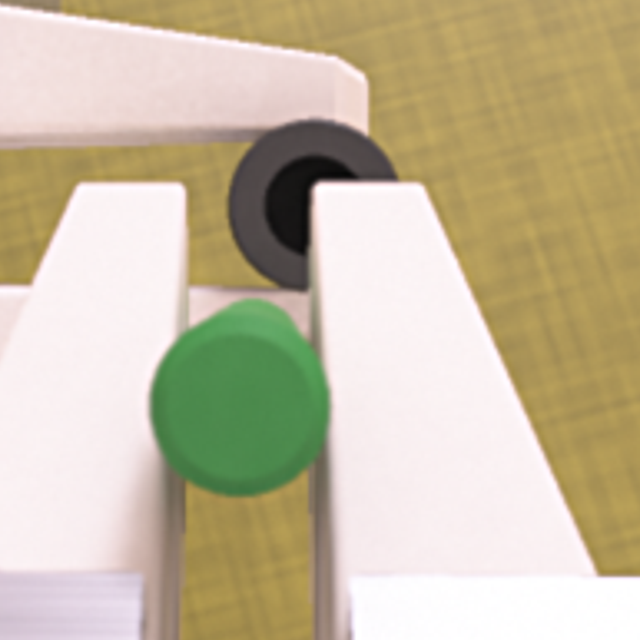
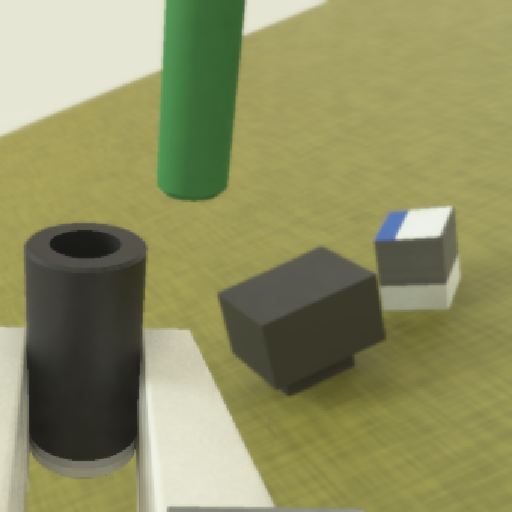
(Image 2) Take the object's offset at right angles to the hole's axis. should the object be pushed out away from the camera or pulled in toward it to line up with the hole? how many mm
pushed out away from the camera, 4.2 mm
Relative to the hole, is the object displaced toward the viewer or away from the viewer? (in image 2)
Toward the viewer
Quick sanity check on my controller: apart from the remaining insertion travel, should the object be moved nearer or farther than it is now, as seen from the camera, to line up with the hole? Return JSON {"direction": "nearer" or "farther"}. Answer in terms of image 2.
{"direction": "farther"}
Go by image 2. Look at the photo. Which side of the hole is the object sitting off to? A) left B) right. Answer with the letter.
B
